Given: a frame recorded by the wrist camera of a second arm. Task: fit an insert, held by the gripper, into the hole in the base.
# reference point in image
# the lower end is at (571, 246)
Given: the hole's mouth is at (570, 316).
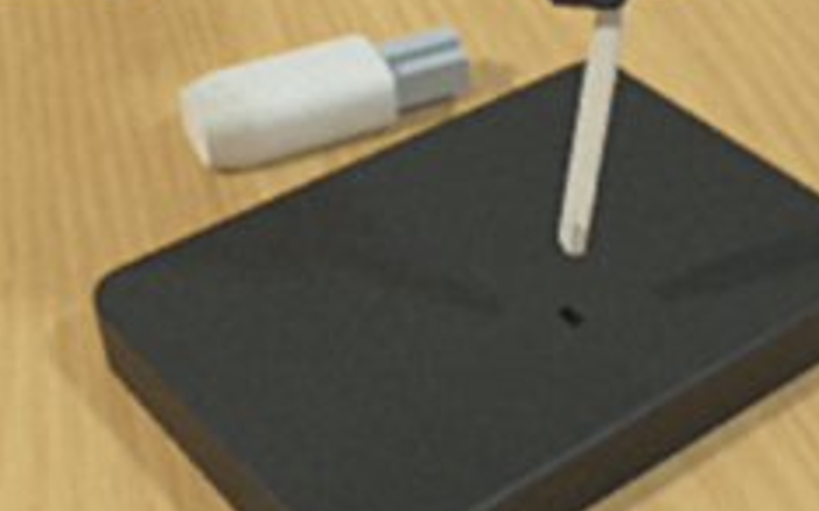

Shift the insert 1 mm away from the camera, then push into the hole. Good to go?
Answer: Not yet. Tilt the insert's top 7.4° left and 5.7° towards the camera, pivoting on its lower end. Twist it 20.4° counterclockwise, as seen from its top. Then make that move, and push it straight in.
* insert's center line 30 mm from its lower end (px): (605, 42)
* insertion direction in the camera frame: [0.01, 0.77, 0.64]
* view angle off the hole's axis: 48.6°
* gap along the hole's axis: 13 mm
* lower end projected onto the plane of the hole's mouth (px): (569, 321)
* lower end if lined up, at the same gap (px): (571, 241)
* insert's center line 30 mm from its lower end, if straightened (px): (573, 52)
